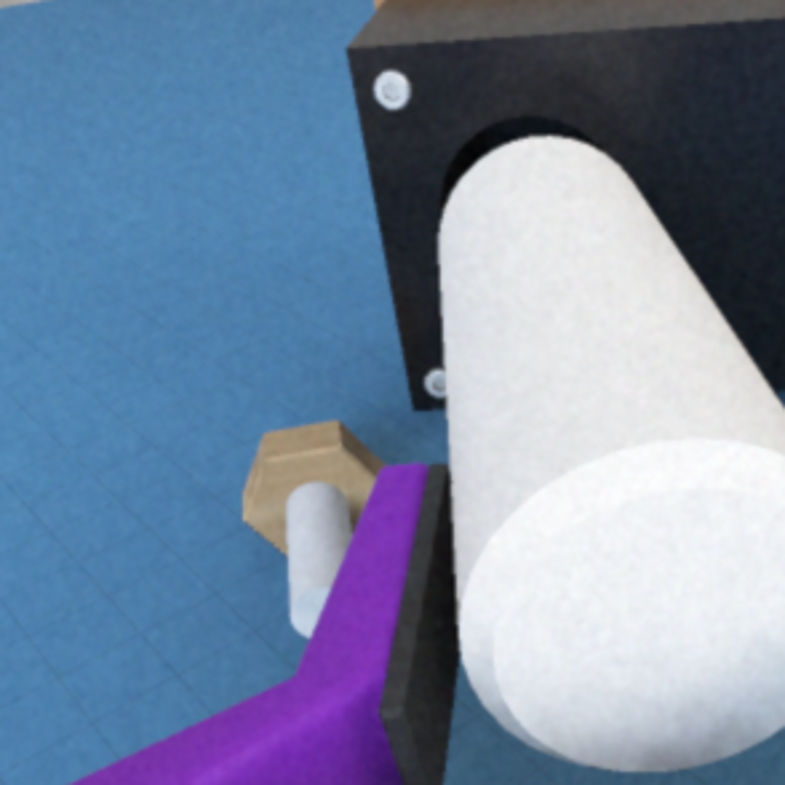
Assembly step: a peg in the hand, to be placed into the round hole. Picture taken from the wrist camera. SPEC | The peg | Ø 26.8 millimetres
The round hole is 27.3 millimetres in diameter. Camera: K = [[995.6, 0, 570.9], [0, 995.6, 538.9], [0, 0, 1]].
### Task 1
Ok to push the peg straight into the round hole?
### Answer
Not yet. Tilt the peg's rear end 7° left and 4° farther from the camera, pivoting on its tip. Shift the peg 1.9 mm left and 4.0 mm farther from the camera. Then push it straight in.
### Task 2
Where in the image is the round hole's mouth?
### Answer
(532, 212)
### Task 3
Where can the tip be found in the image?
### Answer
(543, 243)
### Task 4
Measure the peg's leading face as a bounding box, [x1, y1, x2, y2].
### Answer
[454, 150, 630, 326]
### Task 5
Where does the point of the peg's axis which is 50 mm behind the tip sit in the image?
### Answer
(602, 421)
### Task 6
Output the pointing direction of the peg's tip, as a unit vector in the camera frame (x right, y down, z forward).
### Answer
[-0.13, -0.56, 0.82]
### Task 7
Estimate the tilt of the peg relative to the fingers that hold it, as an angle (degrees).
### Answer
8°
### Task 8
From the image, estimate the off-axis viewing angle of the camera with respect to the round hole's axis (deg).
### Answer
20°
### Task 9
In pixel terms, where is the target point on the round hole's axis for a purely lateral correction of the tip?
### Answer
(526, 271)
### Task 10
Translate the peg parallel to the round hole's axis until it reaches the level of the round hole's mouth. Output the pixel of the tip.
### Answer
(547, 186)
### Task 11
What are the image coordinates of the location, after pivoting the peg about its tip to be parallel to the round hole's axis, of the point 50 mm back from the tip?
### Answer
(530, 455)
